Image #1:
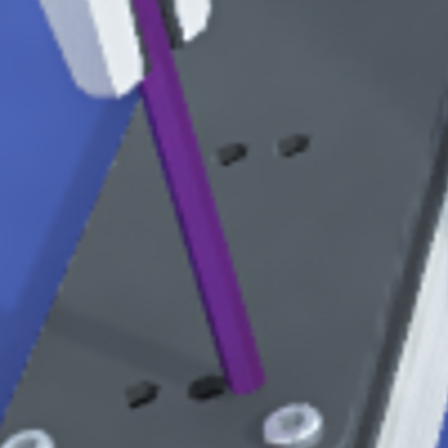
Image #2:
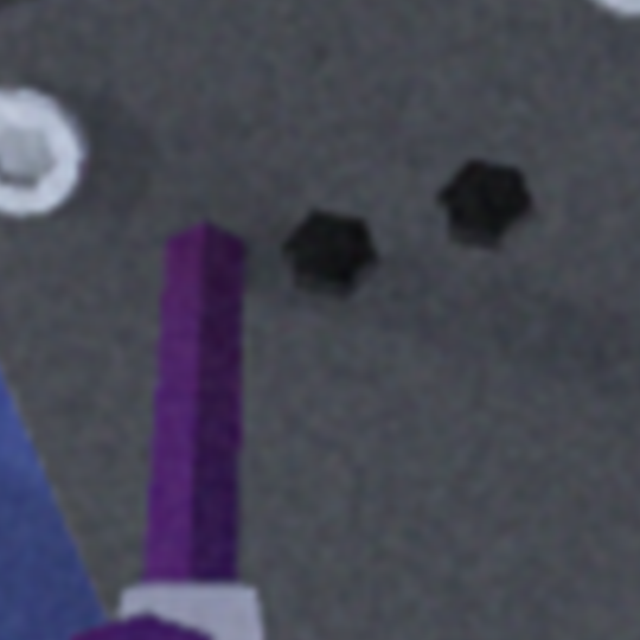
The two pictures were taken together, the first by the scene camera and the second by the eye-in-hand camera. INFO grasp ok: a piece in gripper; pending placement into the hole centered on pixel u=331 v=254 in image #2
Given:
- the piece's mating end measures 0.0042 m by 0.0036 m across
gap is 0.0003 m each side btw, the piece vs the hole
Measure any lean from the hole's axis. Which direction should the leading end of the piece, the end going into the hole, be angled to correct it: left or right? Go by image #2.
right
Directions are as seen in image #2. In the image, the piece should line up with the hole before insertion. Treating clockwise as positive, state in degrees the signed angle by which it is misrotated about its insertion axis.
+19°
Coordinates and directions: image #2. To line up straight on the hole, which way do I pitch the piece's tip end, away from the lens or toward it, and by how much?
Away from the lens, 6°
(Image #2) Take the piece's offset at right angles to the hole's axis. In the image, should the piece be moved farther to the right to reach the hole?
Yes
